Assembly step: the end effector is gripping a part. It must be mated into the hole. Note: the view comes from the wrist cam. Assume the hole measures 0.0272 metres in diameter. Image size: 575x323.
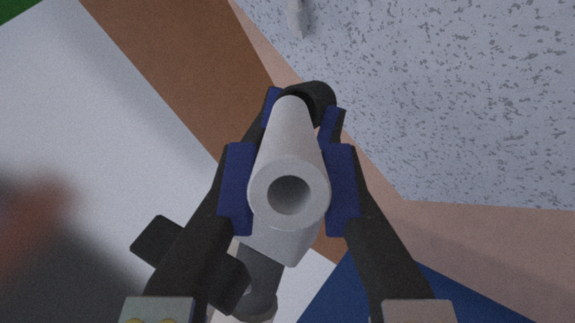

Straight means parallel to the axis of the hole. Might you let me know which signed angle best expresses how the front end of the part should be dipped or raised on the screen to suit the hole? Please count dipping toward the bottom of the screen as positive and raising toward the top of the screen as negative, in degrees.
+10°
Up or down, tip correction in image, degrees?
Down 10°
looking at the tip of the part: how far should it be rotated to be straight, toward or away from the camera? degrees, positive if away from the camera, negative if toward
-23°
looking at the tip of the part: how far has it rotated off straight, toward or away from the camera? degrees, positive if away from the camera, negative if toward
+23°
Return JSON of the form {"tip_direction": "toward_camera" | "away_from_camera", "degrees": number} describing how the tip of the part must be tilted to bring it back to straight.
{"tip_direction": "toward_camera", "degrees": 23}
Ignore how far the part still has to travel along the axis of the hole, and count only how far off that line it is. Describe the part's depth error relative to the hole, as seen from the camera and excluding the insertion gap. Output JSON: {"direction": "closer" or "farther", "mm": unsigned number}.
{"direction": "farther", "mm": 3}
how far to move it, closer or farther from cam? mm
closer, 3 mm
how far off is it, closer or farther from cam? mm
farther, 3 mm
